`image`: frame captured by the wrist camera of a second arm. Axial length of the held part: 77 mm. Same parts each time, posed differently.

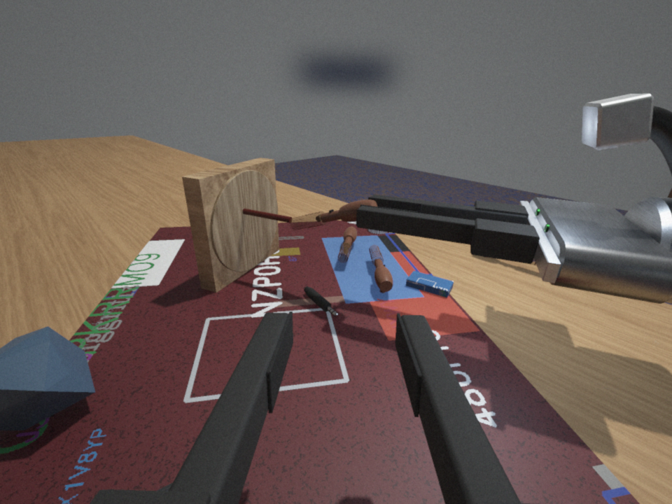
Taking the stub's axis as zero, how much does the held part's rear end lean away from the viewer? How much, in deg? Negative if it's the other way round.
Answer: -10
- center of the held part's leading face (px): (293, 224)

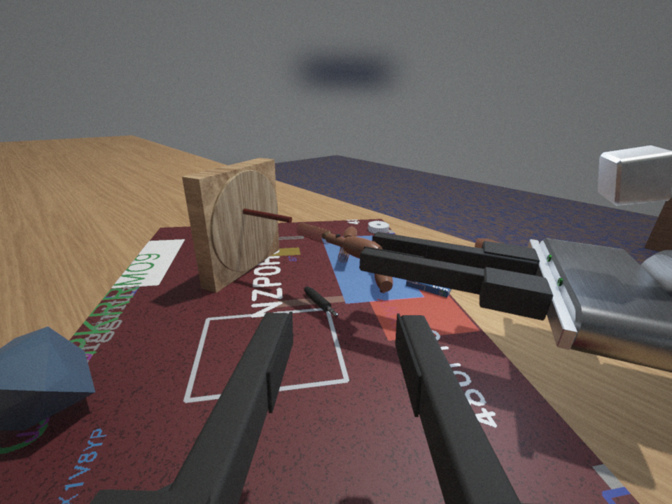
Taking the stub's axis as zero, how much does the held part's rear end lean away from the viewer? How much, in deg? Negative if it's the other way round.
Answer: -13
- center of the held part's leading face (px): (300, 228)

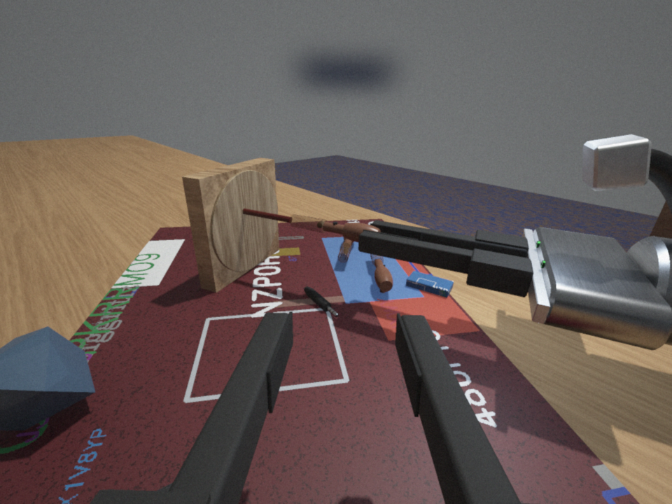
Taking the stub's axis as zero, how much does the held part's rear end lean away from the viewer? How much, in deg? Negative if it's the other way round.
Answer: 0
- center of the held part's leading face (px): (292, 220)

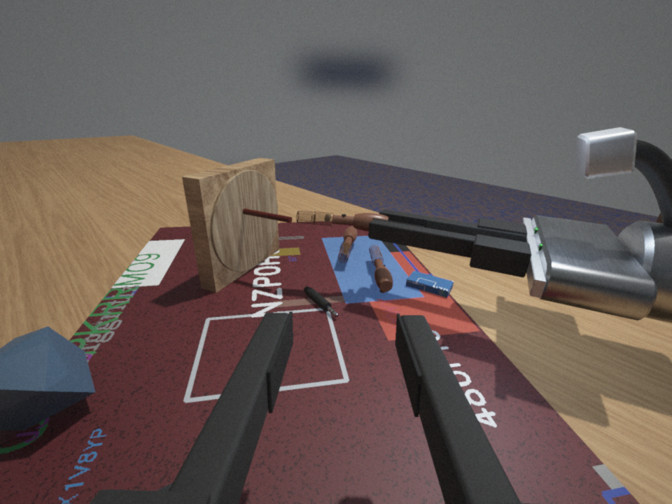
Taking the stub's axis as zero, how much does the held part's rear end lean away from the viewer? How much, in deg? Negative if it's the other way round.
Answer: 17
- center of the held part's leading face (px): (297, 216)

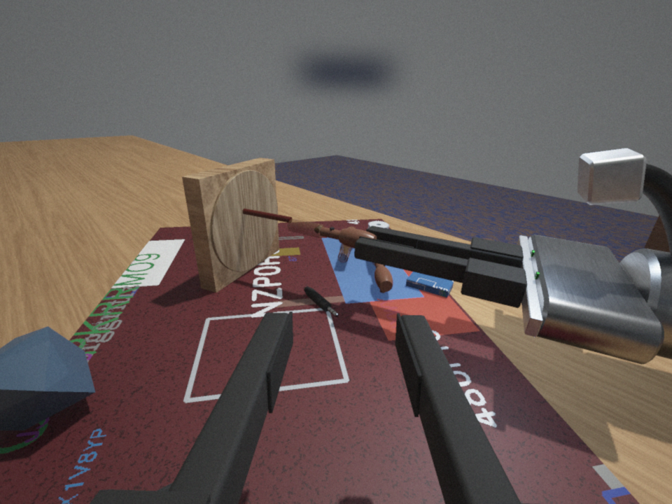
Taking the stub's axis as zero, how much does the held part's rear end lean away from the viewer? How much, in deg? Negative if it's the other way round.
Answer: -2
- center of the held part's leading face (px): (291, 224)

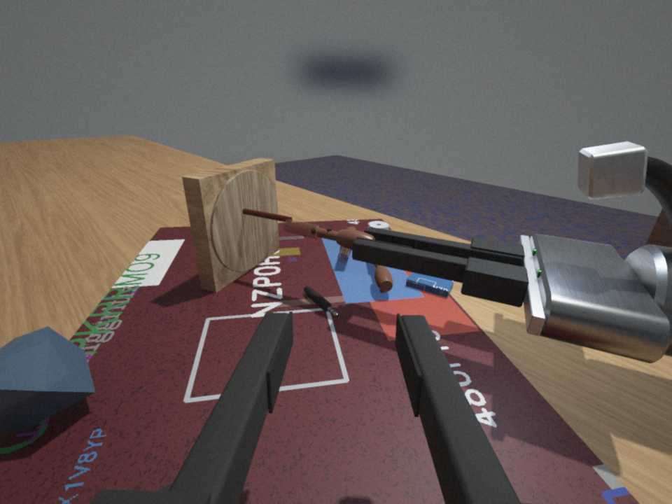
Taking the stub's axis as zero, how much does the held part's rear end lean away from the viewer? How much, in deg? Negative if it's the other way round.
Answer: 0
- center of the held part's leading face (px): (286, 225)

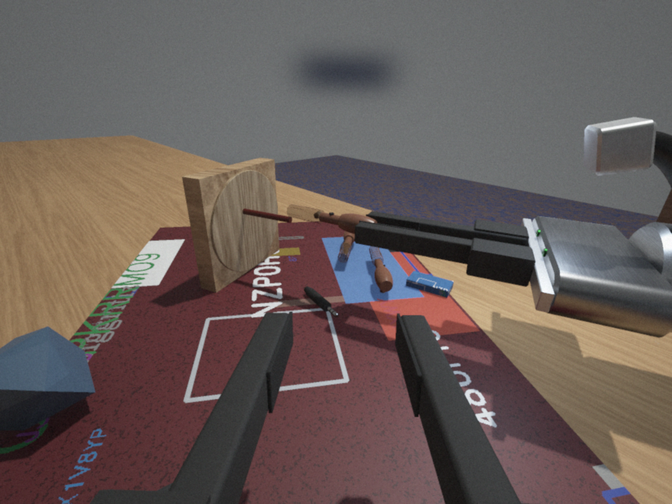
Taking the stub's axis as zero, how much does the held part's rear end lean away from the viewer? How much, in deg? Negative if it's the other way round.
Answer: -3
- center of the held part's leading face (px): (290, 210)

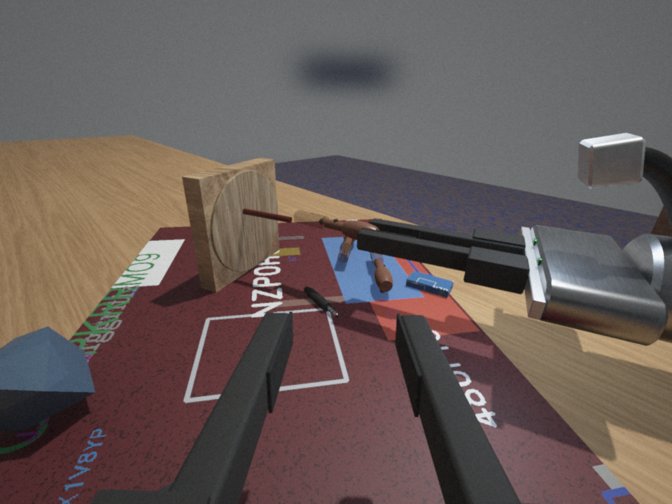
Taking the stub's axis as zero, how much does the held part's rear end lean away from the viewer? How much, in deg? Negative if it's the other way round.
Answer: -6
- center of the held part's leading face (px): (297, 216)
